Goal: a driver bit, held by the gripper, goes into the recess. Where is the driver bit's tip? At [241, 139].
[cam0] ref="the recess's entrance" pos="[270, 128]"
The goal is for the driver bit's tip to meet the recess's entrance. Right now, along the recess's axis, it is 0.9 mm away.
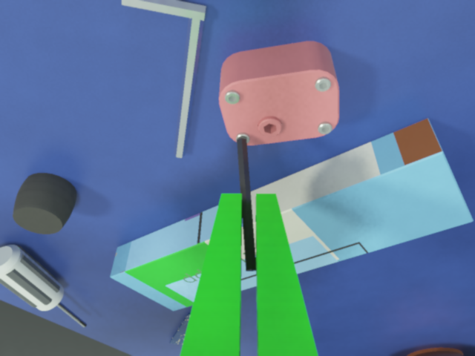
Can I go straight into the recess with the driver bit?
Not yet. Tilt the driver bit's back end 4° left and 23° towards the camera, pivoting on its tip. Turn it 10° counterclockwise, as seen from its back end. Shift the driver bit 10.7 mm right and 4.5 mm towards the camera. Then push it straight in.

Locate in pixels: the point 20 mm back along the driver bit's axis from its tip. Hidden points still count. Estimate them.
[245, 190]

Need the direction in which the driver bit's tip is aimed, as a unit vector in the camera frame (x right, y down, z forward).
[-0.07, -0.94, 0.33]

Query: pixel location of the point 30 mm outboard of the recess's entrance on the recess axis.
[273, 191]

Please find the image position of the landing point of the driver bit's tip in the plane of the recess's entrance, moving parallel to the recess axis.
[241, 138]

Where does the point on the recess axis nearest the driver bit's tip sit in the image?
[270, 130]
